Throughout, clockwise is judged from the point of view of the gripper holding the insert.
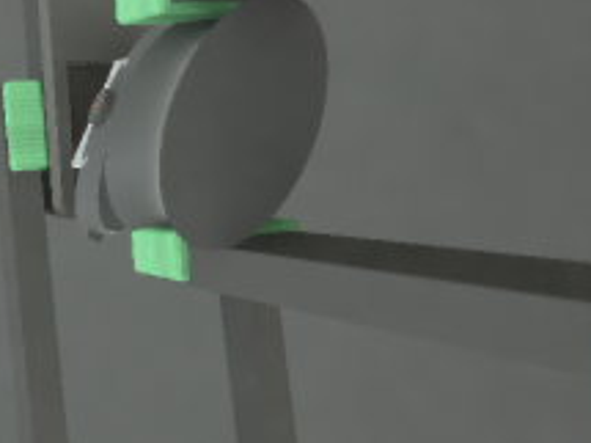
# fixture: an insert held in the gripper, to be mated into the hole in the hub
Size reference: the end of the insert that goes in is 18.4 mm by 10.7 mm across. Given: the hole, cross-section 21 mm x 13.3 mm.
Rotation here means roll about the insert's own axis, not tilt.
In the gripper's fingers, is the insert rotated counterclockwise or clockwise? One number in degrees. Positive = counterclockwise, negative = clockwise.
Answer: -27.6
